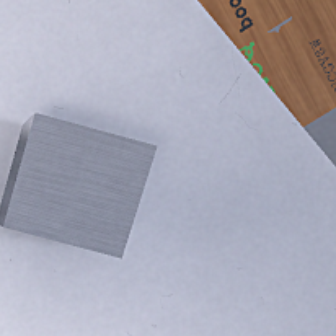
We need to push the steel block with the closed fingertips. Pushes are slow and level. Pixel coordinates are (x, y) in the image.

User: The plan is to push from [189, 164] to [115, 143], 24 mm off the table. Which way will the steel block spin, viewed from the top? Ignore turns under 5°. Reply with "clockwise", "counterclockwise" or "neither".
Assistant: counterclockwise
